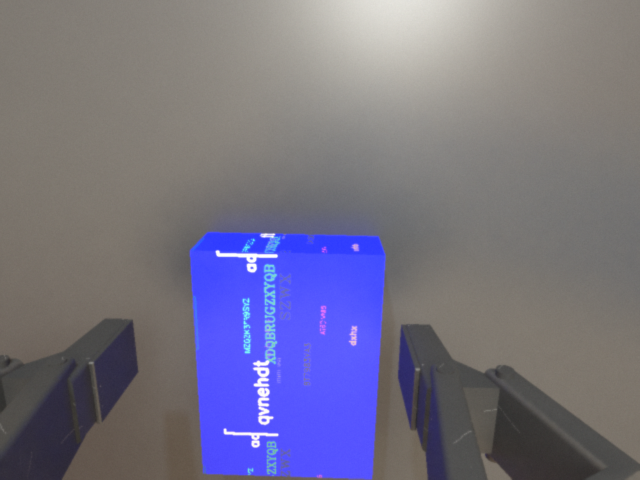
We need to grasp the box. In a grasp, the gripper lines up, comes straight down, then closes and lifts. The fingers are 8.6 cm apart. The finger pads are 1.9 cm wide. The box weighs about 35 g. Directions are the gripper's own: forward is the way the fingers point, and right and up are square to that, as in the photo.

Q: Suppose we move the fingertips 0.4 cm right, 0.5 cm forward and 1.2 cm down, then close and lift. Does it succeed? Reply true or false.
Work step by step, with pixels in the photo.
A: Open fingertips: (157, 370) and (407, 375)
Their height above the table: 3.1 cm
Way in: clear.
Between the pads: nothing. They close 0.7 cm short of it.
Answer: false

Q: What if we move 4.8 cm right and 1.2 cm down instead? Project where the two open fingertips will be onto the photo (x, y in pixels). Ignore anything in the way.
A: (282, 380) and (543, 385)

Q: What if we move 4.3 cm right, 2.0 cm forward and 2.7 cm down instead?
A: (275, 386) and (502, 391)

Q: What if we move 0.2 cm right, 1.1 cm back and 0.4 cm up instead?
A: (126, 352) and (410, 358)

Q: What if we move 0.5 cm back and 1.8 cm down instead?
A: (135, 403) and (398, 409)

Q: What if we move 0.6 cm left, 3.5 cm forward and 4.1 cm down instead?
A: (163, 392) and (367, 396)
